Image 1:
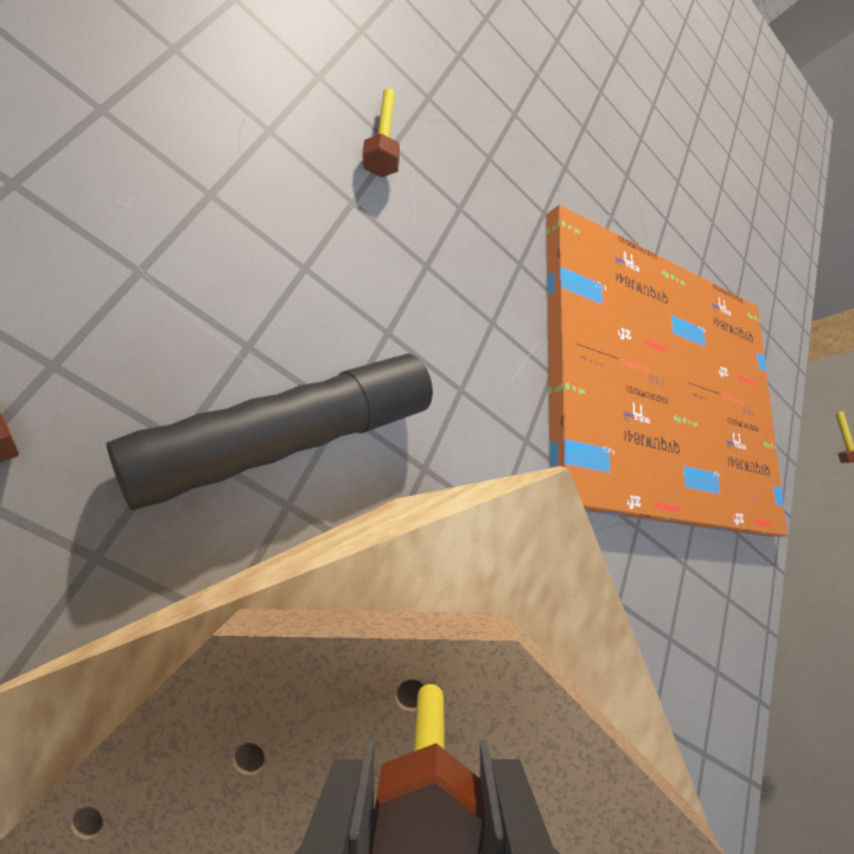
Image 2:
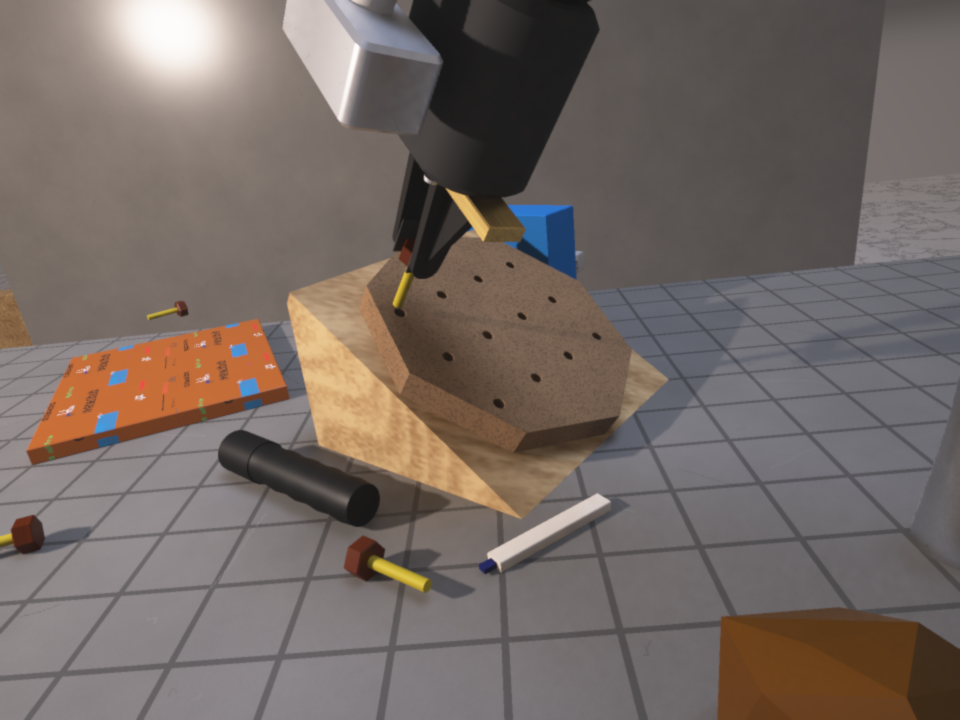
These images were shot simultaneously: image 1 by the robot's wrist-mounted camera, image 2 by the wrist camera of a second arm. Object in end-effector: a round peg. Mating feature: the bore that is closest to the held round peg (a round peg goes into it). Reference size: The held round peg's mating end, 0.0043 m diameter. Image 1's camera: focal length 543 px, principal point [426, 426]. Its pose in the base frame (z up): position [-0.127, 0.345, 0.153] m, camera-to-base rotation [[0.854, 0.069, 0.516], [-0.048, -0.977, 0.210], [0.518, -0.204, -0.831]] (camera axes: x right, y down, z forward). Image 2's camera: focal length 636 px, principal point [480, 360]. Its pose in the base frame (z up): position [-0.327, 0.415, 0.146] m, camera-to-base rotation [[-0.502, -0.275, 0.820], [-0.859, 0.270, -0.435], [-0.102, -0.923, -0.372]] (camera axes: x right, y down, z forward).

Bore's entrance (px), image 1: [411, 694]
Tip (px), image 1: [430, 697]
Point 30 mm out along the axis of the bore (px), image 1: [404, 823]
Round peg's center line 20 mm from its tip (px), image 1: [428, 773]
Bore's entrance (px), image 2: [400, 312]
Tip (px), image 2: [397, 304]
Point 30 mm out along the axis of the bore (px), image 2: [420, 258]
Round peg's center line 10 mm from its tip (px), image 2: [404, 287]
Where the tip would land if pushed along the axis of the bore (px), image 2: [396, 307]
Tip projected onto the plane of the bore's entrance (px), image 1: [430, 692]
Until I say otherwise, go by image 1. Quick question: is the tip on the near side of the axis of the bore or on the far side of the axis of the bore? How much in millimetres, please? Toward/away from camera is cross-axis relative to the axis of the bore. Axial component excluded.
Near side, 0.5 mm
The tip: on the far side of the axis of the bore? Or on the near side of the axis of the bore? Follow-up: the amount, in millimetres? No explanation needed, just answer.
Near side, 0.5 mm
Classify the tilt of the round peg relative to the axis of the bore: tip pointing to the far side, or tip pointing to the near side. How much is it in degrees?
Near side, 0.1°
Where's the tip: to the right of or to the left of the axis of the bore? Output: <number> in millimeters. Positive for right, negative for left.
3.2
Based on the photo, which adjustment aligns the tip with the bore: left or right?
Left
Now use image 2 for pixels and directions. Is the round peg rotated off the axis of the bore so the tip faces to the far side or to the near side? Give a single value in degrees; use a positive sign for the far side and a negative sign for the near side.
0.9
